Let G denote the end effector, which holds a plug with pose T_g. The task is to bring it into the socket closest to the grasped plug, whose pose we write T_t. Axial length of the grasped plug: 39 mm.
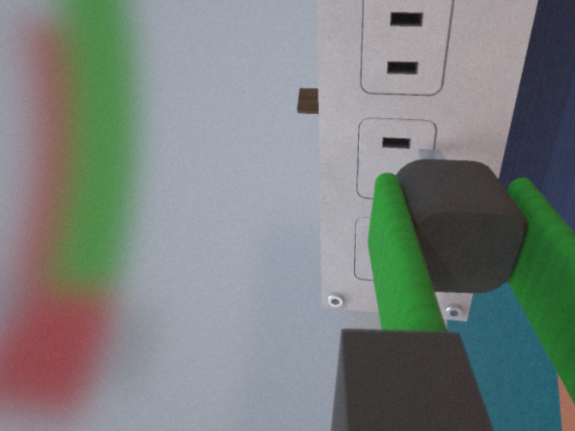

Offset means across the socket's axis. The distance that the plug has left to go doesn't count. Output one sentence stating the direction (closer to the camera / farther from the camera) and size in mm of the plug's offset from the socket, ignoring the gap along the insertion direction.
The plug is 3 mm farther from the camera.

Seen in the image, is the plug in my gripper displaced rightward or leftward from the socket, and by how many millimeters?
Rightward, 9 mm

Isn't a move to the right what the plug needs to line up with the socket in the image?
No

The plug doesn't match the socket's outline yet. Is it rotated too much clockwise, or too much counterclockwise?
It's rotated too much clockwise.

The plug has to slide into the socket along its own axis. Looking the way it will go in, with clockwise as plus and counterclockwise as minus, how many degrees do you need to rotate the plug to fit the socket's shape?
-3°

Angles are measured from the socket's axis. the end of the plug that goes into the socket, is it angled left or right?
left

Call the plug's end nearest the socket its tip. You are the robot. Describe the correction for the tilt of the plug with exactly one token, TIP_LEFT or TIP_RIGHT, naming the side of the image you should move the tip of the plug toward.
TIP_RIGHT

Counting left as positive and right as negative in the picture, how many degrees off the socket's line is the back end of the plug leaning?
-8°
